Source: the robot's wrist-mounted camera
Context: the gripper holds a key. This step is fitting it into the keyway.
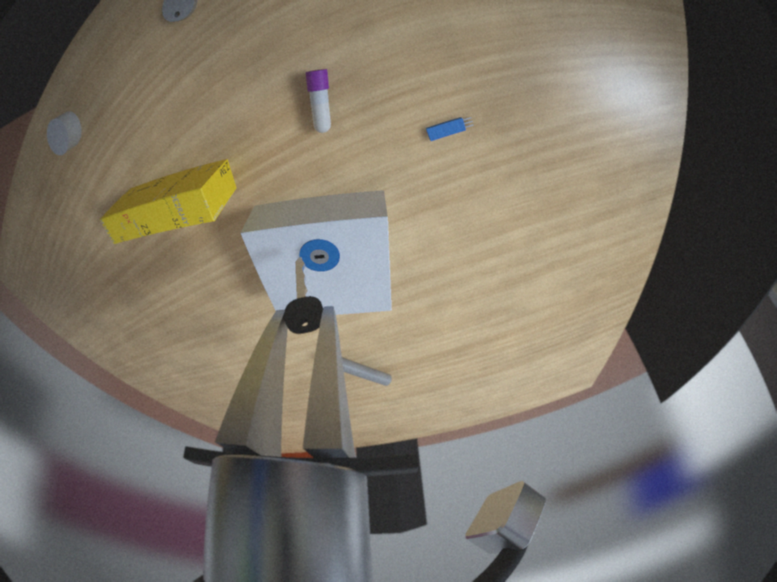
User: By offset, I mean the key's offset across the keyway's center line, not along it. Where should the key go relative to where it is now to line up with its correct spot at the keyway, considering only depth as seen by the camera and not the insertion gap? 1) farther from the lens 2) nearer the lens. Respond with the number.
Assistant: 1
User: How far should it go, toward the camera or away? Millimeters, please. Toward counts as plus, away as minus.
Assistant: -5.3 mm
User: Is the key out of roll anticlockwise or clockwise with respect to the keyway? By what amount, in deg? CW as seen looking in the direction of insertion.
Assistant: Can't tell exactly from this view: probably between 17° clockwise and 16° anticlockwise. A closer look or another angle would help.
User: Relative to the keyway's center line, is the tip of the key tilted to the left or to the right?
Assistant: Left
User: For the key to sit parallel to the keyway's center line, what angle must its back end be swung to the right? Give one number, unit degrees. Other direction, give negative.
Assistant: -10
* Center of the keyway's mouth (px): (319, 256)
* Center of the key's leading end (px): (300, 258)
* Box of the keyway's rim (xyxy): [313, 254, 325, 259]
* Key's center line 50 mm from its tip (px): (305, 327)
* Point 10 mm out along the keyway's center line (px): (317, 267)
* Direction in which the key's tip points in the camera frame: [-0.24, -0.76, 0.61]
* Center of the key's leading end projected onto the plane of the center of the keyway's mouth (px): (302, 247)
